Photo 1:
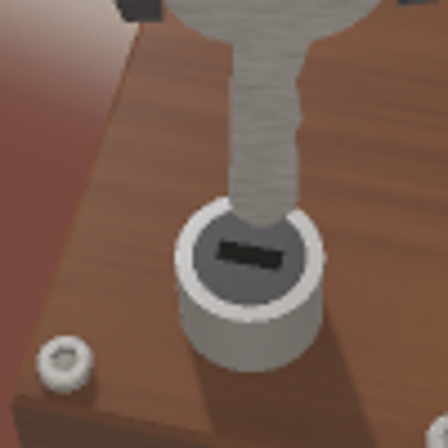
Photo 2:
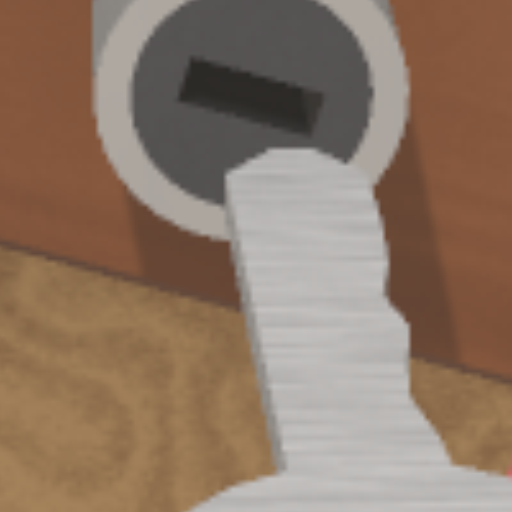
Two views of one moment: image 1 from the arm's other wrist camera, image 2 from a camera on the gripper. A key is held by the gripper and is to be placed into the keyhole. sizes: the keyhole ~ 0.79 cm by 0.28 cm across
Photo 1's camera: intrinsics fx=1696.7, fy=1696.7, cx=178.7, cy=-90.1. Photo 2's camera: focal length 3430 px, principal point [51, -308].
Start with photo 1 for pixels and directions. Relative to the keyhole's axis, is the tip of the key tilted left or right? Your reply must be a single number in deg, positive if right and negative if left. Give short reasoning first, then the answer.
Tip at [262, 216]
30 mm back along its center line: [270, 54]
If it were straight, that would be at [257, 49]
The difference has a component of 12.5 px right
At about 9.9 px/mm, that's 12.5 / 9.9 = 1.3 mm
Its back end leans asin(1.3 / 30) = 2° that way, so its tip points left
So: -2
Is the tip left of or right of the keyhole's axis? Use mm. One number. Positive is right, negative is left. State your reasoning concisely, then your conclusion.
Tip at [262, 216], keyhole at [249, 255]
Gap along the axis ≈ 8.9 mm
Pushed straight in, it lands at [263, 258]
Its miss has a component of 13.8 px right
Scale that way ≈ 8.49 px/mm
Offset = 13.8 / 8.49 = 1.6 mm
So: +1.6
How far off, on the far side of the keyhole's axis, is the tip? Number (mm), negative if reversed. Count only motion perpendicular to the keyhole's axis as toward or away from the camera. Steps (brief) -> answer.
Photo 1: tip at [262, 216], keyhole at [249, 255]
Photo 2: tip at [290, 170], keyhole at [251, 97]
Let g be the gap along the axis, d the offset away from photo 1's camera, and s the offset to the right in photo 1
s ≈ 1.6 mm
In photo 1 it looks 4.4 mm out along the axis: 0.54 g + 0.84 d - 0.01 s = 4.4
In photo 2 it looks 4.1 mm out along the axis: 0.39 g - 0.9 d + 0.18 s = 4.1
Solving: g = 8.8 mm, d = -0.4 mm
So: -0.4
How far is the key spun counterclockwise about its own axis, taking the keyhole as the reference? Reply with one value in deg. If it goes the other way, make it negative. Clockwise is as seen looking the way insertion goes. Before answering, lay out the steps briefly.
Across its tip, its midline runs from [252, 216] to [272, 215]
Matched to the keyhole, that would run from [252, 214] to [271, 218]
So it's rolled about 16° counterclockwise
So: +16
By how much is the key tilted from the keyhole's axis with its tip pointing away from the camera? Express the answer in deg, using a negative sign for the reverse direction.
+1
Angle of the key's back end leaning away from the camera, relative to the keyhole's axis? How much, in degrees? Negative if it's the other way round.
-1
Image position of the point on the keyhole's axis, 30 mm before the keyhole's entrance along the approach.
[243, 99]
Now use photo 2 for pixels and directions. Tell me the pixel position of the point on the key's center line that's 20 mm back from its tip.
[335, 349]
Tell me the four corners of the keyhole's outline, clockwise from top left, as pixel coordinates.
[191, 56], [326, 93], [311, 137], [176, 100]
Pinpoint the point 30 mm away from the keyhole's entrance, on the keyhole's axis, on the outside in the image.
[287, 340]
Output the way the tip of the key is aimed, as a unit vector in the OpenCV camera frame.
[-0.04, -0.30, 0.95]
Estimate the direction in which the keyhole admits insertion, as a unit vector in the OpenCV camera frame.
[0.00, -0.27, 0.96]
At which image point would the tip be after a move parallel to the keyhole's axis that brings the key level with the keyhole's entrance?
[280, 105]
